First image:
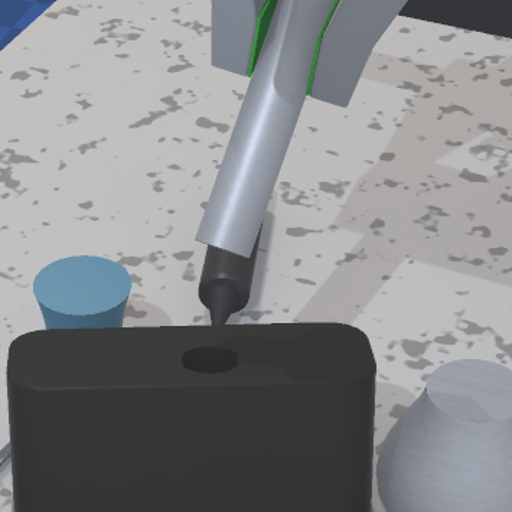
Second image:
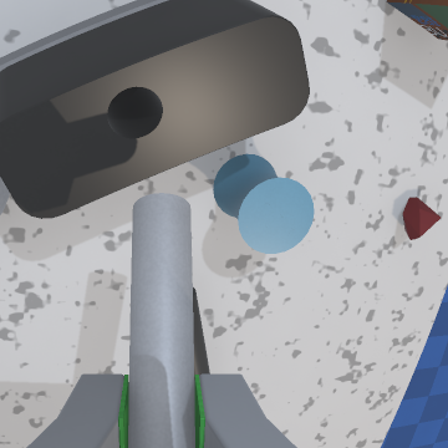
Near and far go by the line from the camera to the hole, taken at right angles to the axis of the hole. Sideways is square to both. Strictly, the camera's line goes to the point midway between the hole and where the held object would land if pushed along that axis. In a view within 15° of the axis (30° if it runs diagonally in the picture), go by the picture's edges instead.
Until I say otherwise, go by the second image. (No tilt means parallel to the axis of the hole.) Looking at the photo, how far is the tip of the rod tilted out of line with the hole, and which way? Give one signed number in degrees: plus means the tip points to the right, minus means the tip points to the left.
22.8°
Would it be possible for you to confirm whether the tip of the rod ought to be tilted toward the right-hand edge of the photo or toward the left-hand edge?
It ought to be tilted toward the left-hand edge.
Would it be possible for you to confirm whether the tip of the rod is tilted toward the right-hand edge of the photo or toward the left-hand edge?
It is tilted toward the right-hand edge.
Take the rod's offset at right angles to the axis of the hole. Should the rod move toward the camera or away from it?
toward
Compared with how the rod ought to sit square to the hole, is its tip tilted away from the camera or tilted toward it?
Toward it
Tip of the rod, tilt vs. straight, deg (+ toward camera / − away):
20.4°
